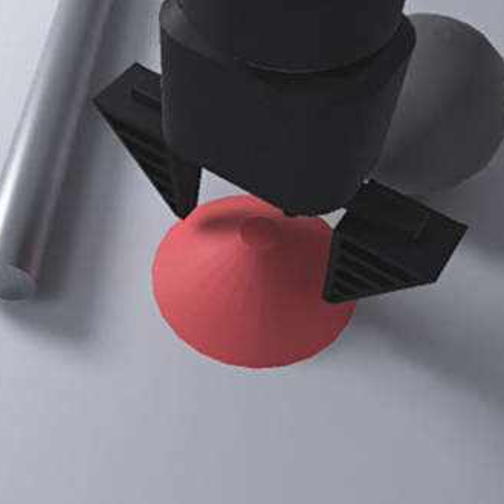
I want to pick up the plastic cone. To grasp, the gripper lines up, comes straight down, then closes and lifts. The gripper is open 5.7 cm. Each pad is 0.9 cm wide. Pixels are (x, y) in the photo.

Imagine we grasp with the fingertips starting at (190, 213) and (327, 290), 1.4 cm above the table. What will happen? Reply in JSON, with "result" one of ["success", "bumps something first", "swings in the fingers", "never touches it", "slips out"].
{"result": "slips out"}
